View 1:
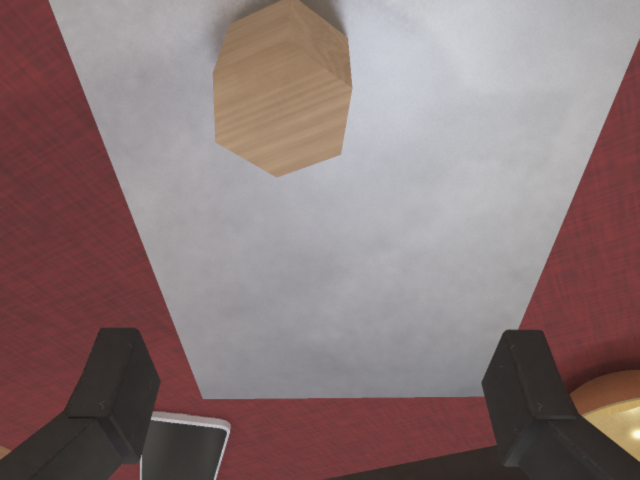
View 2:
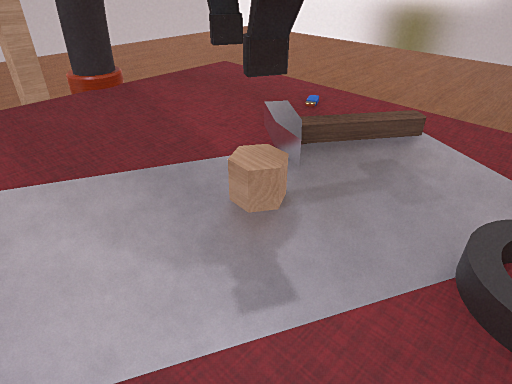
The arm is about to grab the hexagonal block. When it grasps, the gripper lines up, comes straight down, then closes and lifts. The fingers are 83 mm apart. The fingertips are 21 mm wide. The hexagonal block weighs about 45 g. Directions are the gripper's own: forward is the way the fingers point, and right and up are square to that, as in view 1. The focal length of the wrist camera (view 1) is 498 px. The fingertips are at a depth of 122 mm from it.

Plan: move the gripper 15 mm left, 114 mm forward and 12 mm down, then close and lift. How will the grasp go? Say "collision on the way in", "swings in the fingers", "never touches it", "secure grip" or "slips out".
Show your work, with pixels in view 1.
Open fingertips: (189, 139) and (384, 140)
Their height above the table: 12 mm
Way in: clear.
The fingers overlap it by 29 mm from their tips.
They meet a corner or a slope.
That's too steep for friction to hold.
Answer: slips out

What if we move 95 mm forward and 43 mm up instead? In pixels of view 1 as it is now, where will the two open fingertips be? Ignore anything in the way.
(193, 26) and (451, 27)

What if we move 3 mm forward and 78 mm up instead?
(26, 30) and (619, 32)

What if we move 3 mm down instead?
(154, 362) and (488, 364)

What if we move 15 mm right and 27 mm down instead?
(226, 409) and (520, 411)

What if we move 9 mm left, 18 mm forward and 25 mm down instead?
(156, 351) and (428, 353)

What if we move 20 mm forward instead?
(169, 292) and (473, 293)

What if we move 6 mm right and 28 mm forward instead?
(196, 270) and (487, 272)
